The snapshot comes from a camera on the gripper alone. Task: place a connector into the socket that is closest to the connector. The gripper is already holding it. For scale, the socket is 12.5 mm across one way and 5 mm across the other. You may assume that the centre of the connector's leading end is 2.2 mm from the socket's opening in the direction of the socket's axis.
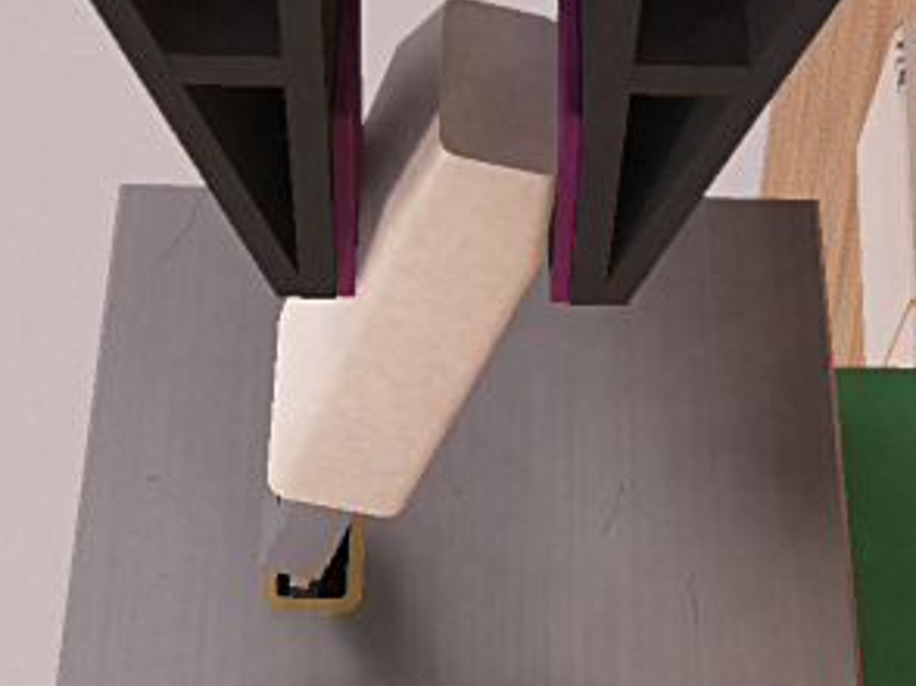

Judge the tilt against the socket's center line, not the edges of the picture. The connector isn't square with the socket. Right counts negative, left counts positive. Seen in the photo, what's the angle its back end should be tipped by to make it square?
16°

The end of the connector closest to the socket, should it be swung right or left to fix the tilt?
It should be swung right.

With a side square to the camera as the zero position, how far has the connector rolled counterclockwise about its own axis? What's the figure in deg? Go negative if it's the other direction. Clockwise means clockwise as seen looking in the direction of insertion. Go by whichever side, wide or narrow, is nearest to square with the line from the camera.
19

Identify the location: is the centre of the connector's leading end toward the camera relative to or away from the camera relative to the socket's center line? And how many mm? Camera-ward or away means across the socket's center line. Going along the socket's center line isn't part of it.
0.4 mm away

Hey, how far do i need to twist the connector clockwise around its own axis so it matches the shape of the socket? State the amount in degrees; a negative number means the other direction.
0

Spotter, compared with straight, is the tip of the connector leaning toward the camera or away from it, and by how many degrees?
Away from the camera, 4°
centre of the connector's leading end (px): (294, 503)
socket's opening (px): (315, 524)
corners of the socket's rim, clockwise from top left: (285, 452), (353, 454), (346, 599), (275, 597)
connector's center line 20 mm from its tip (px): (371, 347)
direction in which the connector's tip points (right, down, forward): [-0.29, 0.51, 0.81]
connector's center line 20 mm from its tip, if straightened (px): (282, 327)
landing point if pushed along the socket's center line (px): (295, 520)
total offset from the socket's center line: 1.5 mm
